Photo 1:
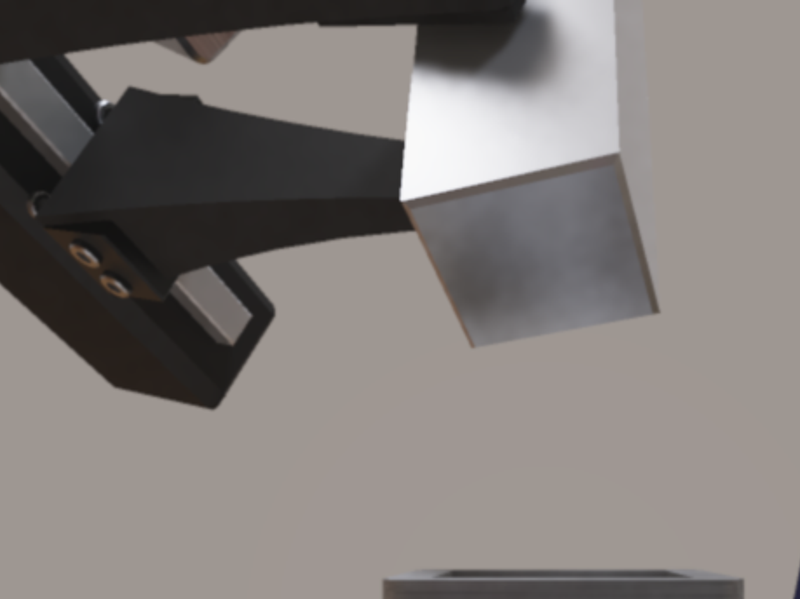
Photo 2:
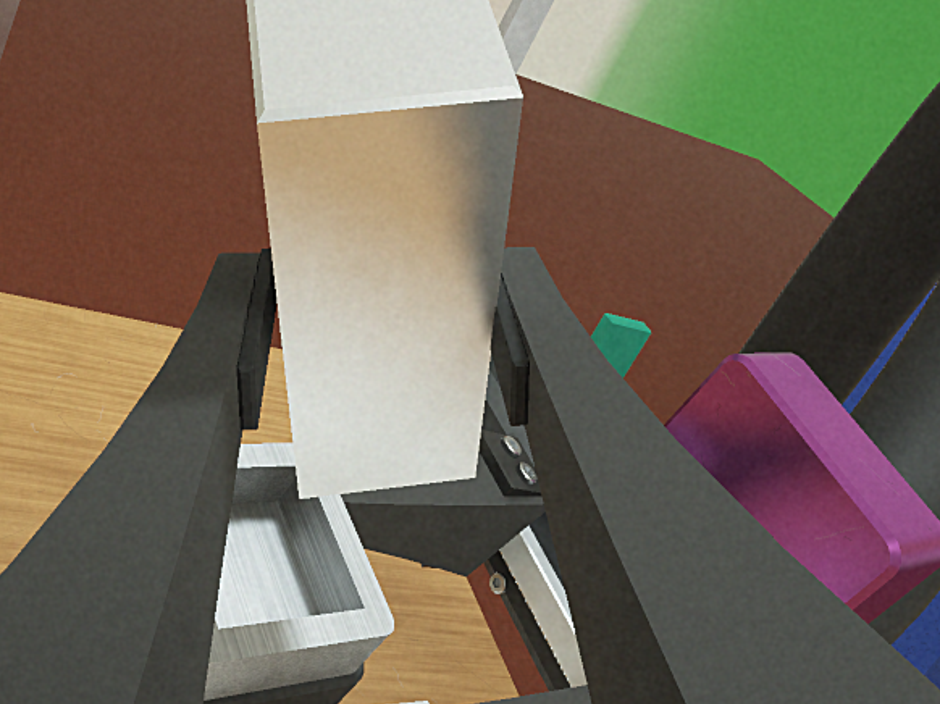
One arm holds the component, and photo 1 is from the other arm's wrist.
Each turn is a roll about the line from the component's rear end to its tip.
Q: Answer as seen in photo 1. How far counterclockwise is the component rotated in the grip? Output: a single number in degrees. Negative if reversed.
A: -6

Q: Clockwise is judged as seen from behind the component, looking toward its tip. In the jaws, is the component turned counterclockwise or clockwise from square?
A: counterclockwise
